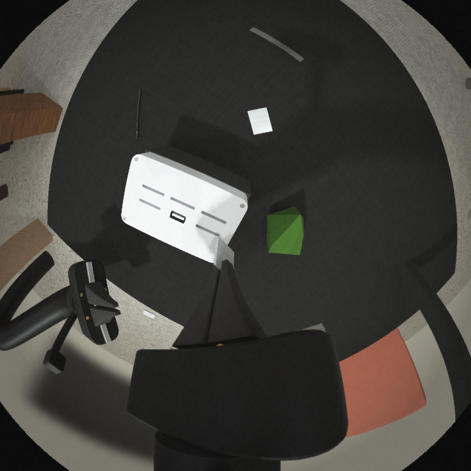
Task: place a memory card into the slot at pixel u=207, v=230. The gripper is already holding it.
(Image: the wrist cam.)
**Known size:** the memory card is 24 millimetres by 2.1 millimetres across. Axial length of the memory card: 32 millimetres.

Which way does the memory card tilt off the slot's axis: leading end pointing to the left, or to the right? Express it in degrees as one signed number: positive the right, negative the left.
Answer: -6.4

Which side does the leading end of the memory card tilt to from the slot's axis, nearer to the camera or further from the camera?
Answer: Nearer

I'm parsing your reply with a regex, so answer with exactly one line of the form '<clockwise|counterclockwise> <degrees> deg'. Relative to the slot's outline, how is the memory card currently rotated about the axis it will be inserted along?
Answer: clockwise 30.9 deg

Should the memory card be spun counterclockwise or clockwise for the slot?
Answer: Counterclockwise

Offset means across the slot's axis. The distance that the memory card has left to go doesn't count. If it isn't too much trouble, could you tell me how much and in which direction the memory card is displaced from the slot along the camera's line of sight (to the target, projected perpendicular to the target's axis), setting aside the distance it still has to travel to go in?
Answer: 2.8 mm away from the camera

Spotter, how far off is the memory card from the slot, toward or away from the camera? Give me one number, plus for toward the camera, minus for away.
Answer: -2.8 mm
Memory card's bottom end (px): (225, 244)
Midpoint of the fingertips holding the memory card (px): (223, 263)
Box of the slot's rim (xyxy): [195, 224, 220, 237]
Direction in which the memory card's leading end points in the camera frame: [0.00, -0.65, 0.76]
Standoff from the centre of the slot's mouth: 10.1 mm
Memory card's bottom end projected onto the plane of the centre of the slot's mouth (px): (226, 239)
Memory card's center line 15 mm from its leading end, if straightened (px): (223, 254)
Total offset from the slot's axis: 20.0 mm
